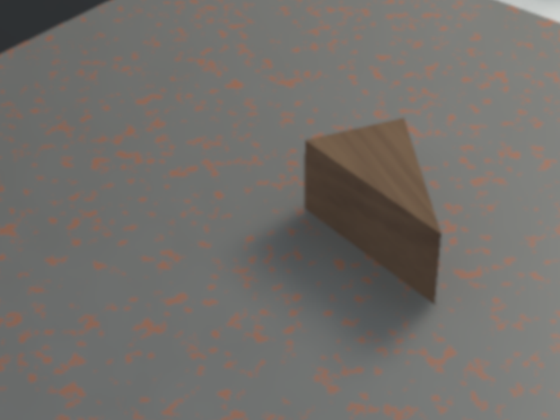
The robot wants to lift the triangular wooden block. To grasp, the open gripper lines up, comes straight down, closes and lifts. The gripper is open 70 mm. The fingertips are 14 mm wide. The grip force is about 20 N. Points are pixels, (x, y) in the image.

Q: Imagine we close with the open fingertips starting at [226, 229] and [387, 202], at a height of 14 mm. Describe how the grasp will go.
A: A finger hits the triangular wooden block on the way in.
